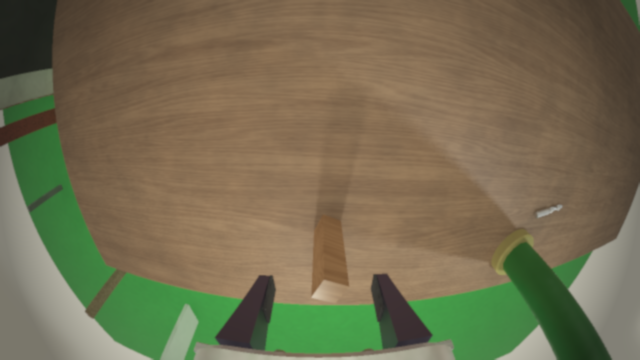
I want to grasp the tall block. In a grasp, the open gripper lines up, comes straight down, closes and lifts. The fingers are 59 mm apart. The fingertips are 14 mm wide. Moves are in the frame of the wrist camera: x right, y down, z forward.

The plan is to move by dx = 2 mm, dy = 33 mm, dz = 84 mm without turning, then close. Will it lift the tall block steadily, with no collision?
Yes

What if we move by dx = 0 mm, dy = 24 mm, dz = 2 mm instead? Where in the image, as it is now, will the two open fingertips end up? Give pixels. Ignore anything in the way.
(277, 312) and (368, 311)

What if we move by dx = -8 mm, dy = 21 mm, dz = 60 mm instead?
(279, 275) and (346, 275)

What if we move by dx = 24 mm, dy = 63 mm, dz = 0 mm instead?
(314, 358) and (396, 352)

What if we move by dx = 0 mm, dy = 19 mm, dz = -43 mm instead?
(261, 350) and (386, 349)

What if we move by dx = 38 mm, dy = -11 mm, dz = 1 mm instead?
(337, 266) and (429, 259)

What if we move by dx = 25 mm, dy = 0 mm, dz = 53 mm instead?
(316, 256) and (387, 253)

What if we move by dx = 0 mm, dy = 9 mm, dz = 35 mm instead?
(283, 274) and (361, 273)

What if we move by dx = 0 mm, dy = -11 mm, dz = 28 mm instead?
(280, 252) and (363, 251)
